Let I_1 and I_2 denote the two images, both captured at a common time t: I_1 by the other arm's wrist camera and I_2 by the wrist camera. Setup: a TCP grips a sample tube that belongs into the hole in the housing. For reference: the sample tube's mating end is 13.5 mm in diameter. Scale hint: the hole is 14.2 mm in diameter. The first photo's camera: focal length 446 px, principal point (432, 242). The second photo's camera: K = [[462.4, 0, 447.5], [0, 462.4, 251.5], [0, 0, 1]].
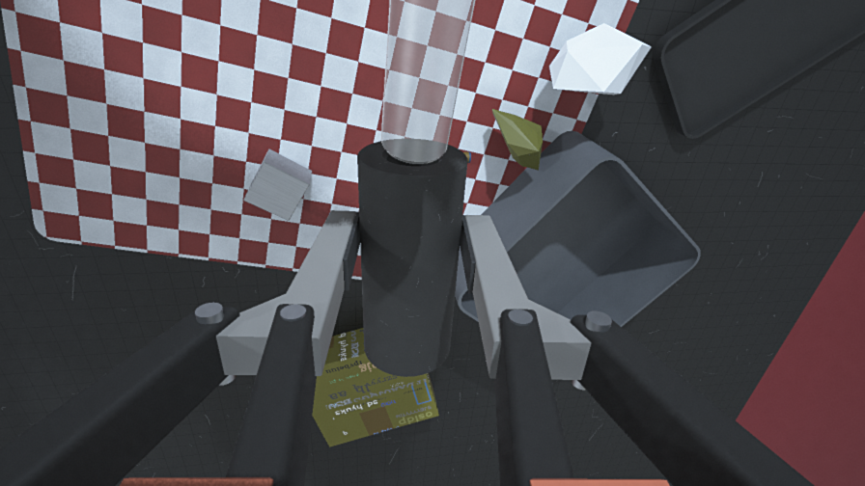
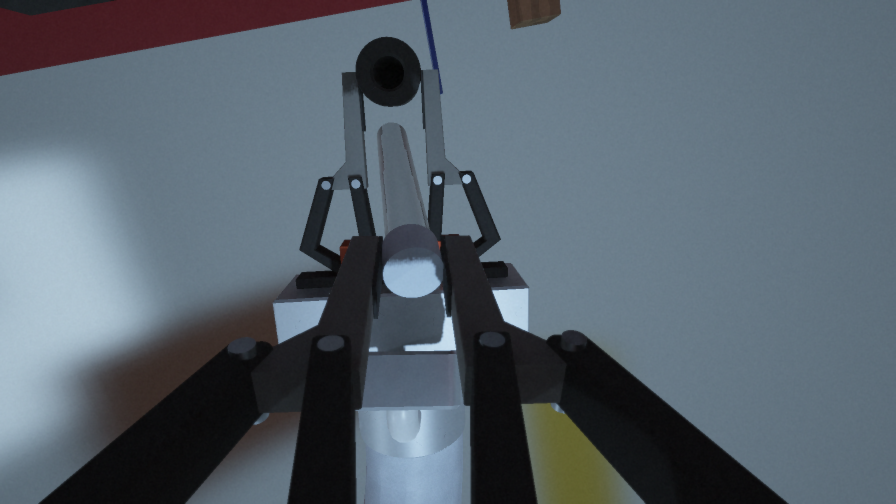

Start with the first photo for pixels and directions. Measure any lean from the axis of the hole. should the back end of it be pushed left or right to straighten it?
left
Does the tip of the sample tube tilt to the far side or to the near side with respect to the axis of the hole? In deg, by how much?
16 degrees to the far side
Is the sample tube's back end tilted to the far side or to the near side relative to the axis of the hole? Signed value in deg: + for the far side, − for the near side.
-16
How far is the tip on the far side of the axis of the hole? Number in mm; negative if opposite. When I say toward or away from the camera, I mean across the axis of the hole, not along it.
-27.6
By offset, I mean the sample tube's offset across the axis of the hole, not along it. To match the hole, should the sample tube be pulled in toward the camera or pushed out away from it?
Pushed out
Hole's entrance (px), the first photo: (412, 155)
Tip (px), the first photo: (413, 145)
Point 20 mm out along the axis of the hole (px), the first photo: (415, 77)
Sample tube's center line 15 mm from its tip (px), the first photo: (422, 75)
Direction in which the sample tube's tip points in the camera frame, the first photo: [-0.14, 0.68, 0.72]
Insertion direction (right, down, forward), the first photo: [-0.05, 0.86, 0.51]
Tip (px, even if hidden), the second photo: (391, 136)
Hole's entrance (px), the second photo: (388, 72)
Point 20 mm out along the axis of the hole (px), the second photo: (385, 69)
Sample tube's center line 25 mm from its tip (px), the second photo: (395, 157)
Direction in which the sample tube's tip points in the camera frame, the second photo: [-0.16, -0.55, 0.82]
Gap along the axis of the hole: 11.8 mm
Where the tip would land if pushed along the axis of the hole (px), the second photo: (392, 135)
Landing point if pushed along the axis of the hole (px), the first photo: (412, 198)
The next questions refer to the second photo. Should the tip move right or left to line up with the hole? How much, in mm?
1.1 mm left
